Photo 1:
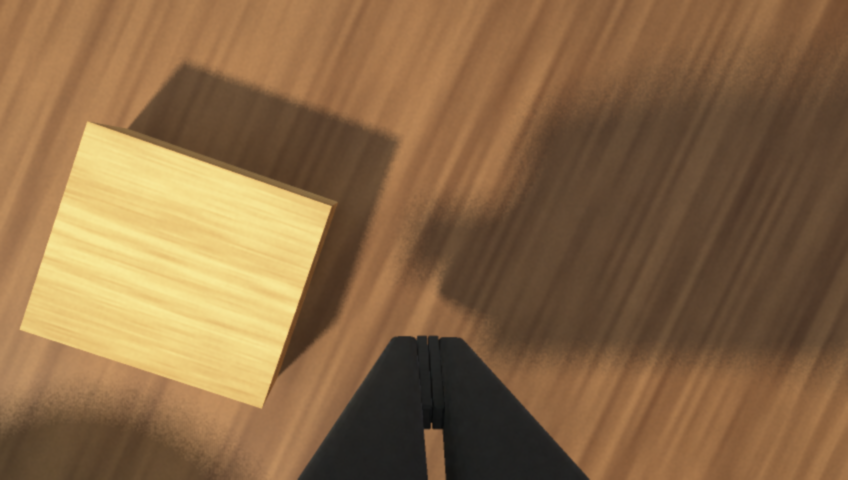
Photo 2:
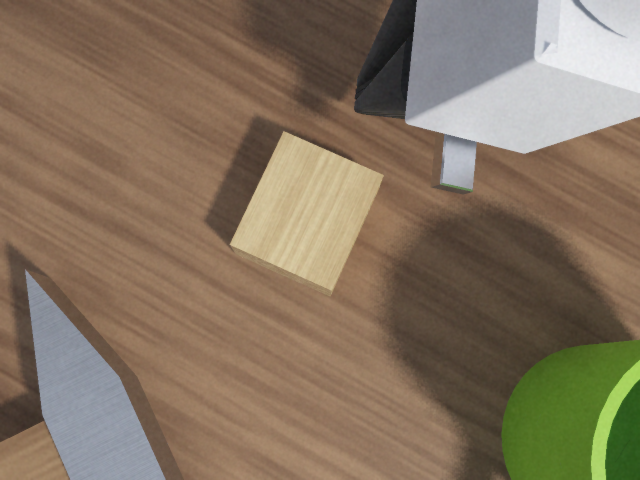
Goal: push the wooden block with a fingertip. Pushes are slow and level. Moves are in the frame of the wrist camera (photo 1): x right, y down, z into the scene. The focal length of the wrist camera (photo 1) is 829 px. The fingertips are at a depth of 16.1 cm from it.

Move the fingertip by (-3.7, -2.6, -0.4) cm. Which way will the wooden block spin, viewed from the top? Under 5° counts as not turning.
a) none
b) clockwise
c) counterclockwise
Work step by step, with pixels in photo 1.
The push goes from (426, 345) to (229, 211).
In photo 1, it goes mostly left.
The center of mass is at (190, 261). Projected to the push's height, it's at (183, 264).
The push's line passes above the center of mass.
Pushing left, above the center of mass, turns it counterclockwise.
Answer: c

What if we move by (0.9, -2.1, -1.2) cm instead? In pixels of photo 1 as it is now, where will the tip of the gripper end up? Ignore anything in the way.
(477, 239)

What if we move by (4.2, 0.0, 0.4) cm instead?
(639, 342)

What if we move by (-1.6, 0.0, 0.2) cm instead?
(346, 344)

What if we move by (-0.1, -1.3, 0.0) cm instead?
(421, 276)
